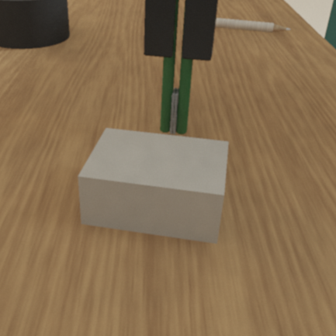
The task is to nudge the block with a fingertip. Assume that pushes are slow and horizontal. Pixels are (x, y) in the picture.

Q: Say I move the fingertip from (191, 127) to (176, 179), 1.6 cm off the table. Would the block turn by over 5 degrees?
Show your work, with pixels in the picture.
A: In the picture, it goes mostly down.
The center of mass is at (157, 181).
The push's line passes right of the center of mass.
Pushing down, right of the center of mass, turns it clockwise.
Answer: Yes.
